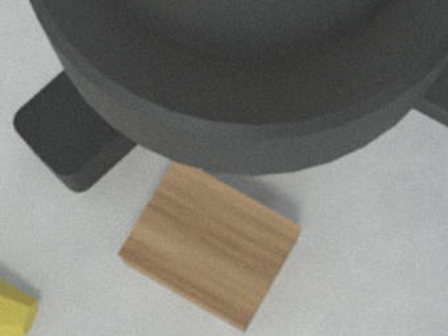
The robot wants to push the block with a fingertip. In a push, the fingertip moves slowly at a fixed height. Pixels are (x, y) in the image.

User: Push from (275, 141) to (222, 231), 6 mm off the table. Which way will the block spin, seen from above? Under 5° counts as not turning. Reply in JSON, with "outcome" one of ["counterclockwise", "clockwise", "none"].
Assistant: {"outcome": "none"}
